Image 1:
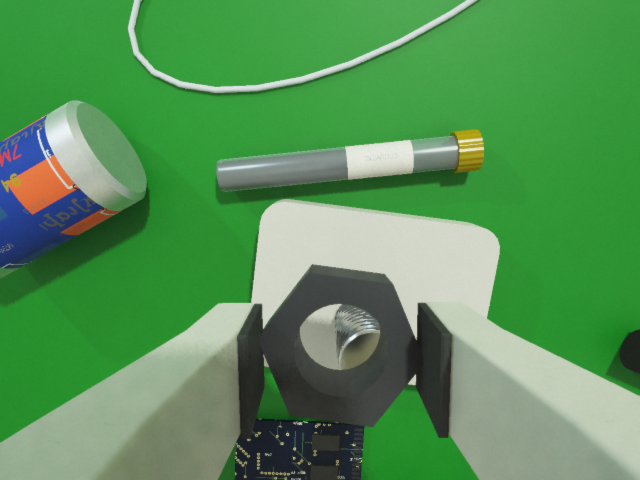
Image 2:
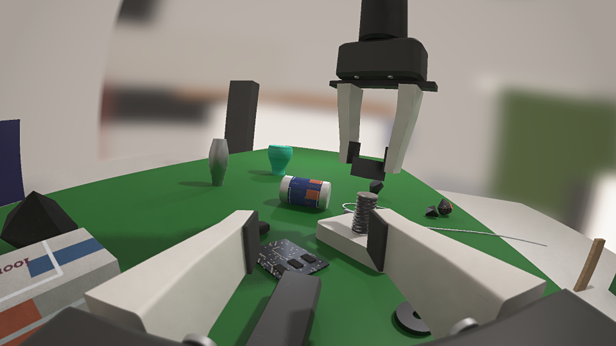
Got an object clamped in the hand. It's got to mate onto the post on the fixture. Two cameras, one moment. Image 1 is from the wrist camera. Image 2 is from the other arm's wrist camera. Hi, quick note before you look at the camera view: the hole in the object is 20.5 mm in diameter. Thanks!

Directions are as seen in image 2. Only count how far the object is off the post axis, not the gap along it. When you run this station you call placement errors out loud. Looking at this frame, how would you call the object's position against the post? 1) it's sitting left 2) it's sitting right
1
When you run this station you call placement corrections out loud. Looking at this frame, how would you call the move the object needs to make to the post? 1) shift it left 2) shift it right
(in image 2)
2
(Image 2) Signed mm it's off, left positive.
2.8 mm
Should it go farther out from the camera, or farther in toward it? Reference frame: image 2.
Farther in toward the camera, 17.0 mm.
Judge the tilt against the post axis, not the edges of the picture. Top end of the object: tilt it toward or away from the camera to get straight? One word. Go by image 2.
toward
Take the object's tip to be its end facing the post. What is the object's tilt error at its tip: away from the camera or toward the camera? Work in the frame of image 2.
The tip is off by 6° toward the camera.
